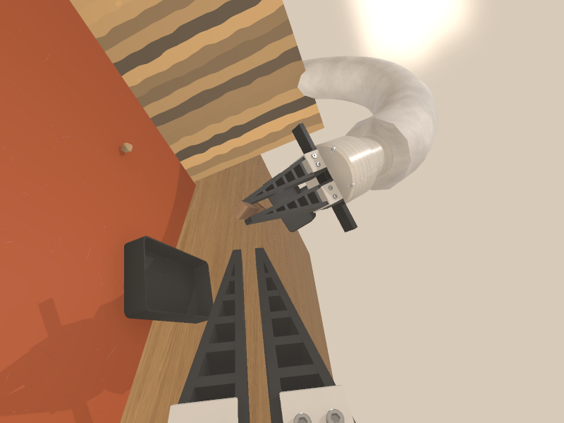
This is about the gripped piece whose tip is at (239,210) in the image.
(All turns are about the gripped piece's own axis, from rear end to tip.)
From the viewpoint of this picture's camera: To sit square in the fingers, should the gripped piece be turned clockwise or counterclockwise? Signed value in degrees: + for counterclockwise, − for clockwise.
-24
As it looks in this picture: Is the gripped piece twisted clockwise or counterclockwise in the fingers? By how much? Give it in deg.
Counterclockwise, 24 deg
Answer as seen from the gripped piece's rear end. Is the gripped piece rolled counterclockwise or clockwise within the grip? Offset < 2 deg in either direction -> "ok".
Clockwise
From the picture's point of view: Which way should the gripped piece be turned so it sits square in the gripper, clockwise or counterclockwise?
Clockwise
